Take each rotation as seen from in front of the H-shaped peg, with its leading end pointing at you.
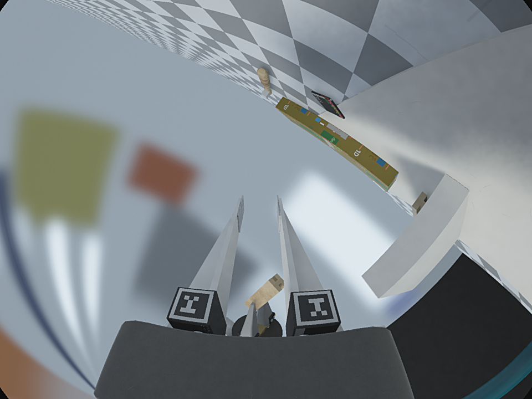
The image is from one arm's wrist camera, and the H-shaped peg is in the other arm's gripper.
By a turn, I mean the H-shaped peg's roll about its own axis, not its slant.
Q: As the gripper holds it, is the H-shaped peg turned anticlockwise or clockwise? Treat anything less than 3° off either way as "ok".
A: Clockwise
